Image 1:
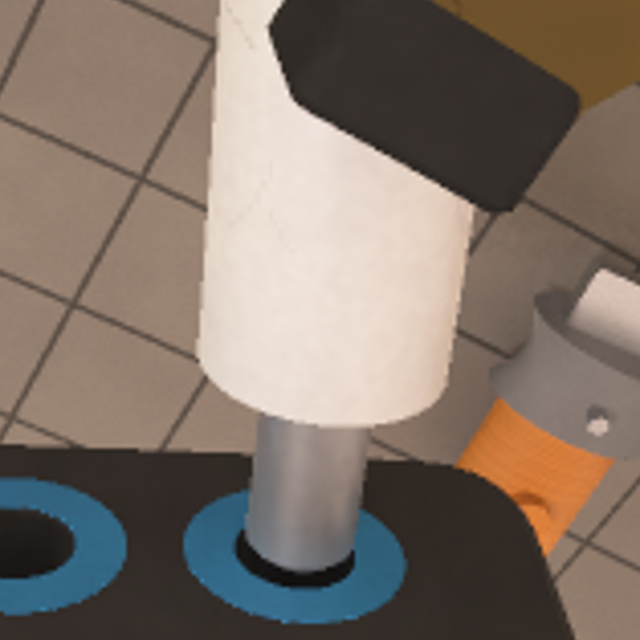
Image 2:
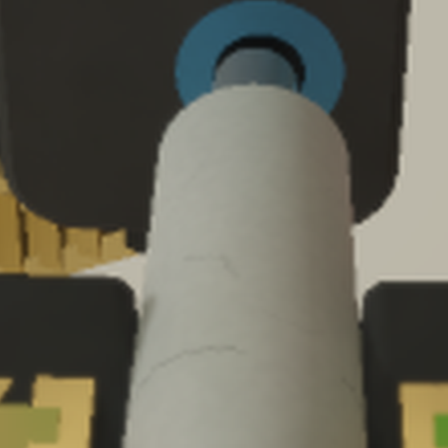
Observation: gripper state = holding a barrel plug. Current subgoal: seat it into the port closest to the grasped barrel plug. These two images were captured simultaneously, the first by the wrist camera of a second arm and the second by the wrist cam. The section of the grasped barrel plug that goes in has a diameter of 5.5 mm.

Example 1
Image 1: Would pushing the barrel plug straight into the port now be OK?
Yes. It's lined up and straight, so slide it straight in.
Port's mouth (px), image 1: (294, 552)
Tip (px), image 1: (298, 549)
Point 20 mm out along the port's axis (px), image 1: (344, 187)
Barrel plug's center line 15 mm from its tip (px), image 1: (331, 283)
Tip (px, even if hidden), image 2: (255, 77)
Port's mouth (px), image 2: (259, 73)
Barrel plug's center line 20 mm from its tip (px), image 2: (251, 253)
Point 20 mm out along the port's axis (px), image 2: (258, 251)
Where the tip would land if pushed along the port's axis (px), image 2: (255, 74)
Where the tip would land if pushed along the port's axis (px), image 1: (297, 555)

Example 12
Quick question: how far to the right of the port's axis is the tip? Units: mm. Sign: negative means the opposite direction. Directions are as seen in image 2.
-0.3
